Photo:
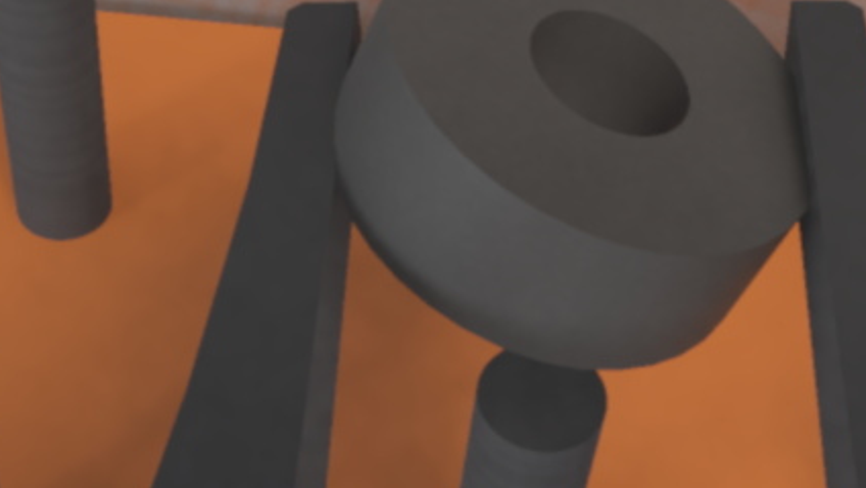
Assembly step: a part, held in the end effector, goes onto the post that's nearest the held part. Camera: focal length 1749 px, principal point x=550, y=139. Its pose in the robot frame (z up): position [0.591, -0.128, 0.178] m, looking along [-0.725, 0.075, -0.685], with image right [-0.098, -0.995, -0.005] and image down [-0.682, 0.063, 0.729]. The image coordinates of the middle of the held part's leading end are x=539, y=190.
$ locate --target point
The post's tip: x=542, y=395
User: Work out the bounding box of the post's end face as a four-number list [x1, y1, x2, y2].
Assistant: [476, 342, 607, 452]
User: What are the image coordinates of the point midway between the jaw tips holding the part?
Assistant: x=574, y=34
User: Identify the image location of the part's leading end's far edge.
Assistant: x=563, y=55
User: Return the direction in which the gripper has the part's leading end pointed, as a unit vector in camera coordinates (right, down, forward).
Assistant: [-0.39, 0.67, 0.63]
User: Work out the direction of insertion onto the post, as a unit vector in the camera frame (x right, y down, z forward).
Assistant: [-0.13, 0.68, 0.72]
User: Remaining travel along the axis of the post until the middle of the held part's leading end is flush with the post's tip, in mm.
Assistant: 26.2 mm
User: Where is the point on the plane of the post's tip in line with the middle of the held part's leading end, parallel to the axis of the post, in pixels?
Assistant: x=502, y=392
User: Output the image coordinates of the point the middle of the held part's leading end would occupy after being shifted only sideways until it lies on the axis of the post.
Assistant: x=585, y=194
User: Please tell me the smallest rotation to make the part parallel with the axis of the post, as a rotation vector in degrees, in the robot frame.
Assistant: [-1, -3, 16]
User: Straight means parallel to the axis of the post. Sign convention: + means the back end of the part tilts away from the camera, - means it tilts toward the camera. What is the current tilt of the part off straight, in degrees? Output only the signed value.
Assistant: +6
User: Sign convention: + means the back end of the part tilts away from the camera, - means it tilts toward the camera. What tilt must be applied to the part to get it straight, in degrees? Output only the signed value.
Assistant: -6
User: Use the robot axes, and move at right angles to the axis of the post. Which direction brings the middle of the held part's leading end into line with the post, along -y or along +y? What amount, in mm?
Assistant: 3.3 mm -y
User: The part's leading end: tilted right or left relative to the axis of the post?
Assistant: left
